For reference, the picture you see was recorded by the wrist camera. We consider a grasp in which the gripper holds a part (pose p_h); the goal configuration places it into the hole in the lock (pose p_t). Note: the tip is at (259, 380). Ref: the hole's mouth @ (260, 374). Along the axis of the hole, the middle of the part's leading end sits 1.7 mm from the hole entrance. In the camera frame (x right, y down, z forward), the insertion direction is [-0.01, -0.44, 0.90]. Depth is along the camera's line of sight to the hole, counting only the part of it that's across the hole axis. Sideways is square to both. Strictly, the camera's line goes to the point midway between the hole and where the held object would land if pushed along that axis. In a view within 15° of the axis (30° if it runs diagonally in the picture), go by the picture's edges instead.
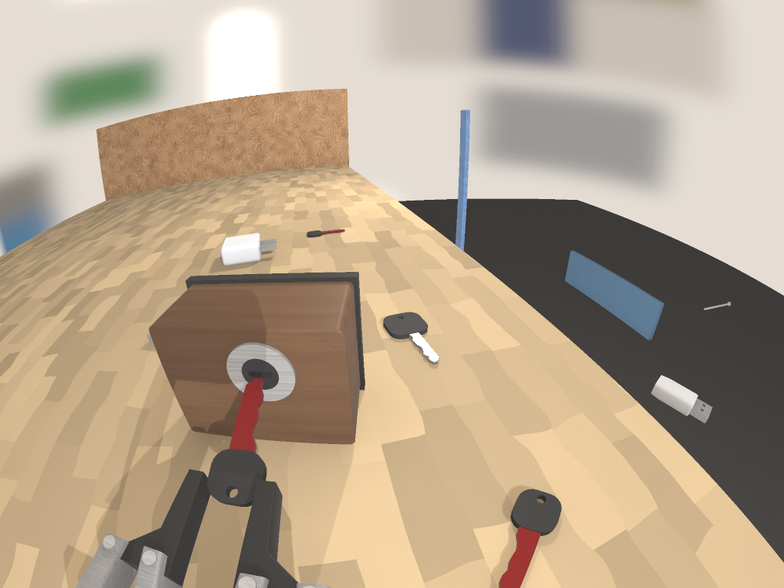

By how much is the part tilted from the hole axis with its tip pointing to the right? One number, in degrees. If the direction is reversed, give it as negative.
-7

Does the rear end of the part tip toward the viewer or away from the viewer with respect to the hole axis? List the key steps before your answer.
If it were straight, the part would be seen about 45° from end-on
It's seen about 57° from end-on
Its rear end leans 57 - 45 = 12° away from the viewer, so its tip points toward the viewer
=> away
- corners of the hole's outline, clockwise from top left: (247, 371), (270, 372), (272, 377), (249, 376)
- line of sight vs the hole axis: 44°
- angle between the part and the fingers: 11°
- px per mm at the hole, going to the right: 2.7
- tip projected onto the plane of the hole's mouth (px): (260, 377)
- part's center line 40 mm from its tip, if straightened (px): (224, 466)
